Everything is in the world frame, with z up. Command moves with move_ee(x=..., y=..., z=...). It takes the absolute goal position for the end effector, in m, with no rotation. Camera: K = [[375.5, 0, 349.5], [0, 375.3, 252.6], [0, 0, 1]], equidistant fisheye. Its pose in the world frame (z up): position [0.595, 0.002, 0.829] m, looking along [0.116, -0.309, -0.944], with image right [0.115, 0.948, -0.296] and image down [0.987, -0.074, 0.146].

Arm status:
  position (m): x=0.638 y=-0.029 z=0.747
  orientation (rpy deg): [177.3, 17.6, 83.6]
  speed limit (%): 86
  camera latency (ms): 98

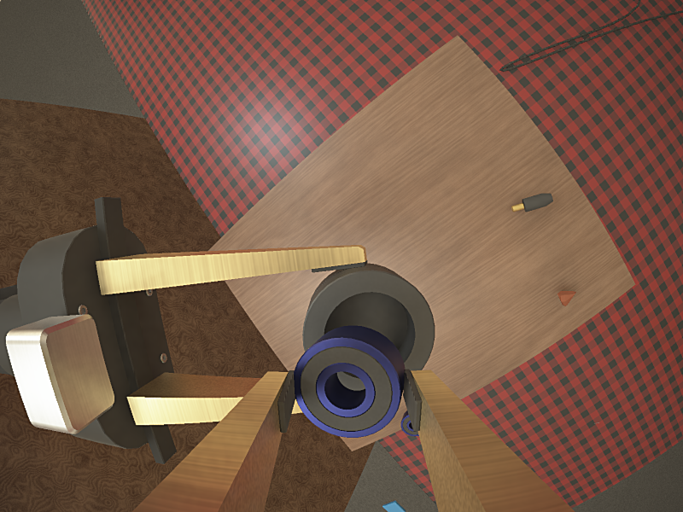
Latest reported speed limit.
86%
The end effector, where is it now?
x=0.638 y=-0.029 z=0.747
